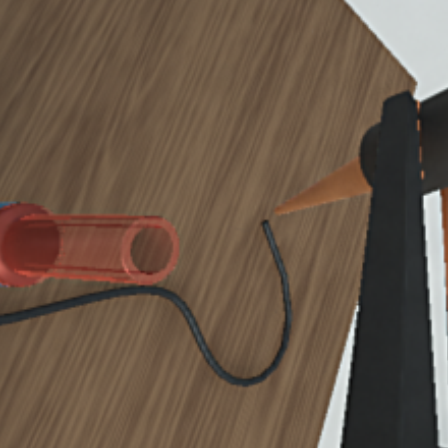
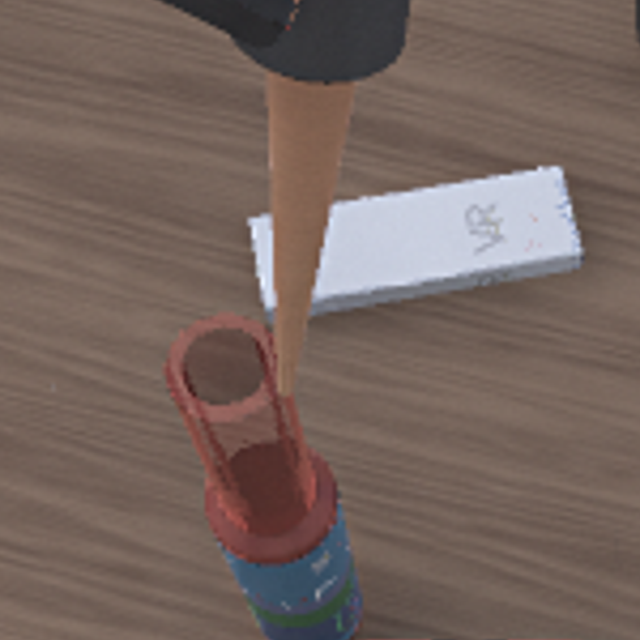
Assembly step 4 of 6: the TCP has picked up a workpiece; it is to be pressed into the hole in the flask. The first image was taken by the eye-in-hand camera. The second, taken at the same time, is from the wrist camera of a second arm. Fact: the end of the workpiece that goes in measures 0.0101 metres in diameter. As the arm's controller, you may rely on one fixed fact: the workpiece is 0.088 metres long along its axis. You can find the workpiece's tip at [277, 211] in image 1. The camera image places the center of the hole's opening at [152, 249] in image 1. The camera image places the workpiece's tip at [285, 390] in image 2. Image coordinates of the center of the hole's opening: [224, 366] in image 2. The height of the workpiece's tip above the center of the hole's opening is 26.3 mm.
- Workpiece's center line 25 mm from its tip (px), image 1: [327, 190]
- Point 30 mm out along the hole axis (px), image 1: [236, 253]
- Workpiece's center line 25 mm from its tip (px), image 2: [298, 238]
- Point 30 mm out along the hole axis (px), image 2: [188, 265]
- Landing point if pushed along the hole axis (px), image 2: [305, 465]
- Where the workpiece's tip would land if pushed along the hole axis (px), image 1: [207, 211]
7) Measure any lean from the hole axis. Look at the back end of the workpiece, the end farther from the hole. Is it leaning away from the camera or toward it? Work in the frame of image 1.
Toward it
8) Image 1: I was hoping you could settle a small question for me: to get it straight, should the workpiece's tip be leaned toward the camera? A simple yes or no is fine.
Yes
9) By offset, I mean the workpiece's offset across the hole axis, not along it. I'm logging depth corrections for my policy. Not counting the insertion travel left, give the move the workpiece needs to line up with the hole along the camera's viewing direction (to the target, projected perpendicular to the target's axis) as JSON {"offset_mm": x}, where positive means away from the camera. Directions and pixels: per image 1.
{"offset_mm": -17.3}
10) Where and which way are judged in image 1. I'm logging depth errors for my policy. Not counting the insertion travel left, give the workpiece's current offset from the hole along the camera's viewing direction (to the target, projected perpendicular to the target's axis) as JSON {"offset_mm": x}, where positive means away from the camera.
{"offset_mm": 17.3}
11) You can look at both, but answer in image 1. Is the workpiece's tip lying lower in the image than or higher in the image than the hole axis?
Higher
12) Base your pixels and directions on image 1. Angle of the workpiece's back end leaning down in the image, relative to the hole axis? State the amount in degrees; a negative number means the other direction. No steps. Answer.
-11
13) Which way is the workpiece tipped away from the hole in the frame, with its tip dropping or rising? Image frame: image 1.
dropping
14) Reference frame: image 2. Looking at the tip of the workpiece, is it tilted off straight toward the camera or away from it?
Toward
